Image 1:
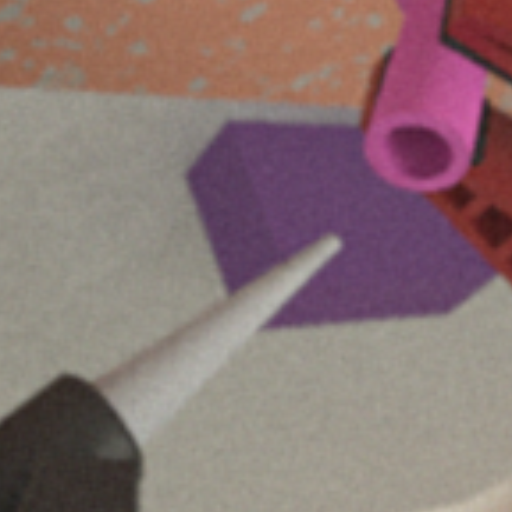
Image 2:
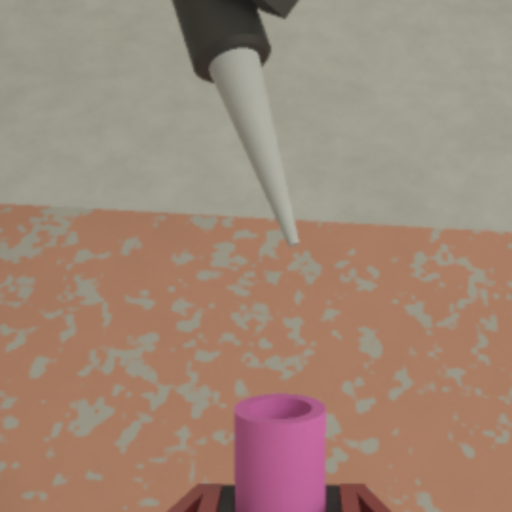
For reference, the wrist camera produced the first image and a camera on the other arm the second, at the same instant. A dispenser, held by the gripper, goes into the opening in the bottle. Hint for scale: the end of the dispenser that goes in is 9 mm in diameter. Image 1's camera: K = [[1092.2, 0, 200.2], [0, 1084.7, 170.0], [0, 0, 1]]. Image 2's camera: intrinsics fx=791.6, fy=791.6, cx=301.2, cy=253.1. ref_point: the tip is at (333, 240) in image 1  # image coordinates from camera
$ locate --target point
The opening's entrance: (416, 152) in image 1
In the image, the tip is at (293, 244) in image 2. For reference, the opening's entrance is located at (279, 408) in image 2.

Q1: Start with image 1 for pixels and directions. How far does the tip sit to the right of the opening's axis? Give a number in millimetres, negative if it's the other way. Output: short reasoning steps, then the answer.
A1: Tip at (333, 240), opening at (416, 152)
Gap along the axis ≈ 24.4 mm
Pushed straight in, it lands at (374, 112)
Its miss has a component of 51.7 px to the left
Scale that way ≈ 7.47 px/mm
Offset = 51.7 / 7.47 = 6.9 mm
Final answer: -6.9
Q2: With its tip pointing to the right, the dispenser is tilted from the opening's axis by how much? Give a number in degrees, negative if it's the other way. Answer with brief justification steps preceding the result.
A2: Tip at (333, 240)
30 mm back along its center line: (141, 393)
If it were straight, that would be at (267, 451)
The difference has a component of 142.1 px to the left
At about 9.57 px/mm, that's 142.1 / 9.57 = 14.8 mm
Its tail end leans asin(14.8 / 30) = 30° that way, so its tip points to the right
Final answer: +30
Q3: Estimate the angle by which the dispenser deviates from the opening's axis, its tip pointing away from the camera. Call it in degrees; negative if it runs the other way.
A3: -8
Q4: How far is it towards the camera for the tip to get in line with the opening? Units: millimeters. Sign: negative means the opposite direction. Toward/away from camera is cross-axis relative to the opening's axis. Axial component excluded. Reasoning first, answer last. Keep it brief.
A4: Image 1: tip at (333, 240), opening at (416, 152)
Image 2: tip at (293, 244), opening at (279, 408)
Let g be the gap along the axis, d the offset away from image 1's camera, and s the offset to the right in image 1
s ≈ -6.9 mm
In image 1 it looks 12.6 mm out along the axis: 0.68 g + 0.73 d + 0.02 s = 12.6
In image 2 it looks 25.7 mm out along the axis: 0.95 g - 0.11 d - 0.3 s = 25.7
Solving: g = 24.3 mm, d = -5.2 mm
Final answer: -5.2
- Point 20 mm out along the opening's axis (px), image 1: (388, 257)
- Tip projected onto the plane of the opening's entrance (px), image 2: (294, 391)
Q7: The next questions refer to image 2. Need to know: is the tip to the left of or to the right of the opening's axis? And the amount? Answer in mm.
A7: Right, 2.3 mm
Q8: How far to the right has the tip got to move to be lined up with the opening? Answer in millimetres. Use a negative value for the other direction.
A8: -2.3
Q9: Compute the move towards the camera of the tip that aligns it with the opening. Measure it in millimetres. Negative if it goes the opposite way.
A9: +8.3
